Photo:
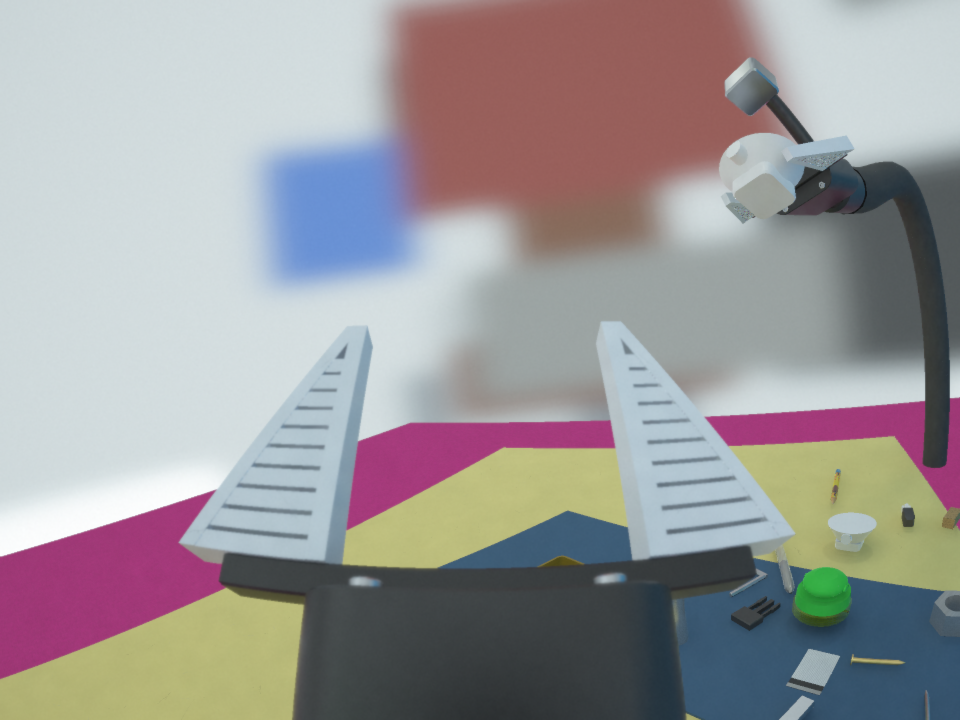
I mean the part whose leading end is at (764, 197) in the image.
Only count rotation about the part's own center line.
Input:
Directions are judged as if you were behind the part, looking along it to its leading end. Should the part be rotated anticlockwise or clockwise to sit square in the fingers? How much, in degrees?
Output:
2° clockwise
